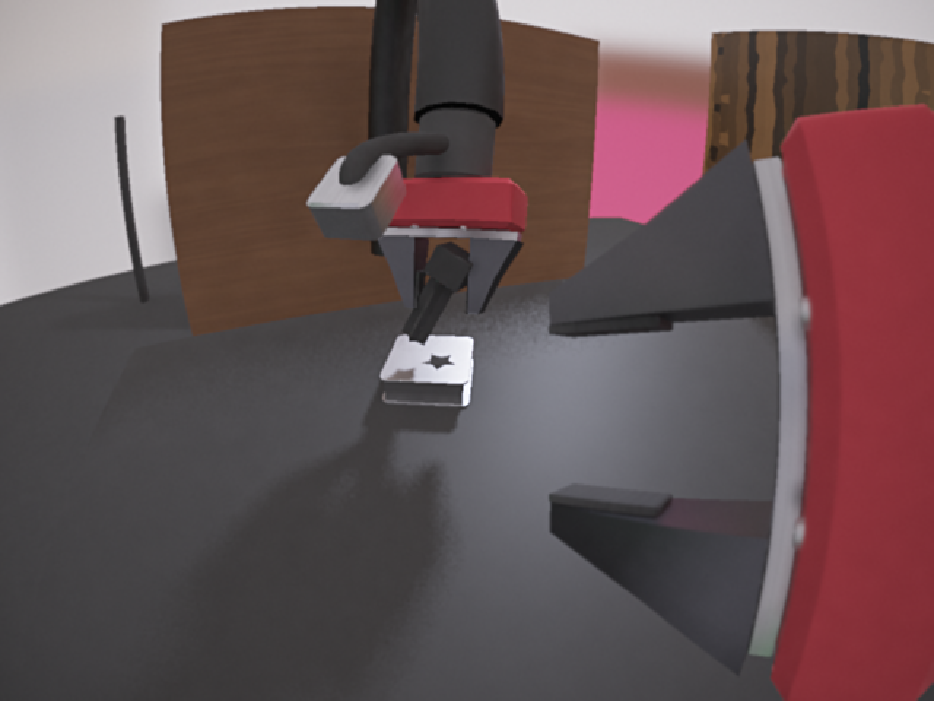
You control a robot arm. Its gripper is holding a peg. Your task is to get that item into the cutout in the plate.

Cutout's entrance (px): (439, 361)
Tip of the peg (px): (414, 337)
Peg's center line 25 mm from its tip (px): (429, 308)
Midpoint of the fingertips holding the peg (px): (443, 310)
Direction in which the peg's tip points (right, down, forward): [-0.48, 0.78, 0.40]
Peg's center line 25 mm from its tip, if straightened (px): (413, 304)
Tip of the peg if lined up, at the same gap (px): (438, 339)
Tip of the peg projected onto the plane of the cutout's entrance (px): (415, 358)

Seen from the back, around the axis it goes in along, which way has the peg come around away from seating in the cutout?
Clockwise

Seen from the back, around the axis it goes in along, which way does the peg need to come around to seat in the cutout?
Counterclockwise

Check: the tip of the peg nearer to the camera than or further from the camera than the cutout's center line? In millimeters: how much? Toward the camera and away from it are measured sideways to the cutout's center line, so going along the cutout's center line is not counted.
Can't tell exactly from this view: somewhere between 1.0 mm nearer and 9.0 mm further. A closer look or another angle would help.

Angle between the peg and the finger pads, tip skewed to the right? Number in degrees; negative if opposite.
-29

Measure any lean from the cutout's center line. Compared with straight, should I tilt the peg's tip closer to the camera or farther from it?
Closer to the camera.

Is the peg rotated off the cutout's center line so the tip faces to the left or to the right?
Left
